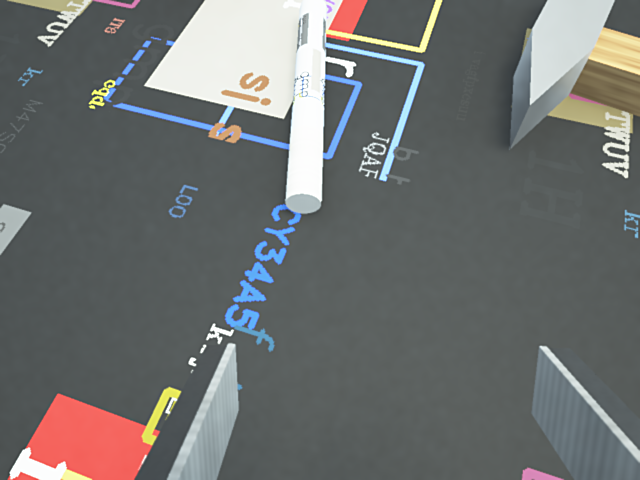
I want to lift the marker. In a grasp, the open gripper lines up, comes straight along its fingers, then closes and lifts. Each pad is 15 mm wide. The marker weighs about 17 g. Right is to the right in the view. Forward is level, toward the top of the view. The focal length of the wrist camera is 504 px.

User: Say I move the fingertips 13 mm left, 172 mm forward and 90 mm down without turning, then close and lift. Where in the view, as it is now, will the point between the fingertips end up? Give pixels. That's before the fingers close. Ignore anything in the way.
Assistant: (323, 95)

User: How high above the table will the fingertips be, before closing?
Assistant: 7 mm

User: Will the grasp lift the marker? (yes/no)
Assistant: yes
